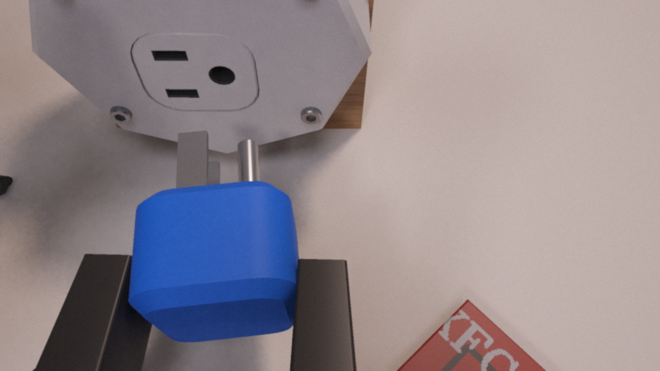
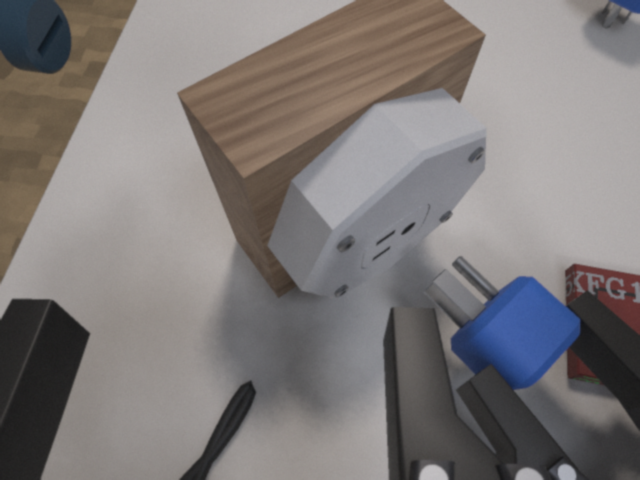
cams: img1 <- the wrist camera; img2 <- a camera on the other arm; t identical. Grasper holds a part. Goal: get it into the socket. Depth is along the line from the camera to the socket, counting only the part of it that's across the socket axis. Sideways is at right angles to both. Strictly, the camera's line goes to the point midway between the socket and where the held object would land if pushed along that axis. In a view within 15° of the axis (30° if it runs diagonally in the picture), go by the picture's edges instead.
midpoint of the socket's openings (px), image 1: (197, 75)
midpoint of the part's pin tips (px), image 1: (222, 146)
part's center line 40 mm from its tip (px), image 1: (224, 318)
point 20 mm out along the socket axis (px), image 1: (185, 141)
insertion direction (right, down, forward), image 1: [0.00, -0.84, 0.54]
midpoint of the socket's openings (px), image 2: (395, 237)
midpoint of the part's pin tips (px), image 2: (444, 270)
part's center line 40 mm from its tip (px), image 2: (537, 360)
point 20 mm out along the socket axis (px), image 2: (434, 282)
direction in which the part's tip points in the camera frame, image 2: [-0.67, -0.69, 0.26]
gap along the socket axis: 18 mm
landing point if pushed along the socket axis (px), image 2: (409, 232)
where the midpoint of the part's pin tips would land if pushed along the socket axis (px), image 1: (230, 88)
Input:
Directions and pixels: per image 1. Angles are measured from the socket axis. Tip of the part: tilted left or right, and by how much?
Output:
Left by 7°
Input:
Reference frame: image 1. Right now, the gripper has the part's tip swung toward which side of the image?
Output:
Left
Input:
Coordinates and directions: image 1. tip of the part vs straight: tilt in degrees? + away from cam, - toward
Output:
-2°
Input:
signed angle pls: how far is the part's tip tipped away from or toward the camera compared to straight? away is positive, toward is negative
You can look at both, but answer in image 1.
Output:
-2°
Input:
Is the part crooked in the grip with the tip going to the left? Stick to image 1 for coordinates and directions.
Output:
yes
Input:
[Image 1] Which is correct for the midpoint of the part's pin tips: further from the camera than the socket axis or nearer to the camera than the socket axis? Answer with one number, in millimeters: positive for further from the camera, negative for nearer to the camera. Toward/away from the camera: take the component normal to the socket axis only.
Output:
2
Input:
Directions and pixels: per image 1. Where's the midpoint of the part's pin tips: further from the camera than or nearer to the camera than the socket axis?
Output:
further
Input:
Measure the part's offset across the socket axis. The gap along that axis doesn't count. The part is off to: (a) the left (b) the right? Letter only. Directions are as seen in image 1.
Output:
b
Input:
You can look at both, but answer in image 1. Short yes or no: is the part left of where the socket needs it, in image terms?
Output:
No
